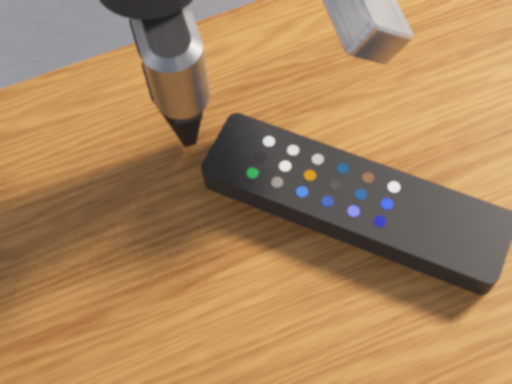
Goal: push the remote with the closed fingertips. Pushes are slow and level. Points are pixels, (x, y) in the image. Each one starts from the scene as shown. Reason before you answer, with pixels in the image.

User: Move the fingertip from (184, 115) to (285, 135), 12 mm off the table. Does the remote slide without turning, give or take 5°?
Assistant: Center of mass: (353, 199)
Looking along the push, its line passes 33 mm left of the center of mass.
Pushing on the left turns it clockwise.
Answer: No.

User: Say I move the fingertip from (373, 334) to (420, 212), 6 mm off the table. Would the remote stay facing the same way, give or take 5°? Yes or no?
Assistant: Center of mass: (353, 199)
Looking along the push, its line passes 39 mm right of the center of mass.
Pushing on the right turns it counterclockwise.
Answer: No

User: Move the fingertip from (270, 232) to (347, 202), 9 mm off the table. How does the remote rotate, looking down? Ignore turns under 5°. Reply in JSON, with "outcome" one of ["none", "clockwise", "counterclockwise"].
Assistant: Center of mass: (353, 199)
The line of the push goes through the center of mass.
The fingertip meets that side 43° from head-on, so it slides along it, and the force ends up left of the center of mass.
That turns it clockwise.
Answer: {"outcome": "clockwise"}

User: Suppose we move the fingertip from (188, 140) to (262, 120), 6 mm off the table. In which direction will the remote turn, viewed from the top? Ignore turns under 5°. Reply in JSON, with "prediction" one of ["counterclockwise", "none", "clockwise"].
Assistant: Center of mass: (353, 199)
Looking along the push, its line passes 74 mm left of the center of mass.
Pushing on the left turns it clockwise.
Answer: {"prediction": "clockwise"}

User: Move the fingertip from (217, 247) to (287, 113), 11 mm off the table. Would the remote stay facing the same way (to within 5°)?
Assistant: Center of mass: (353, 199)
Looking along the push, its line passes 60 mm left of the center of mass.
Pushing on the left turns it clockwise.
Answer: No

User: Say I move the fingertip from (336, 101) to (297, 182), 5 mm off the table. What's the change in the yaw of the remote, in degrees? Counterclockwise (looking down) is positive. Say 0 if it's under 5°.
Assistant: Center of mass: (353, 199)
Looking along the push, its line passes 36 mm right of the center of mass.
Pushing on the right turns it counterclockwise.
Answer: 19
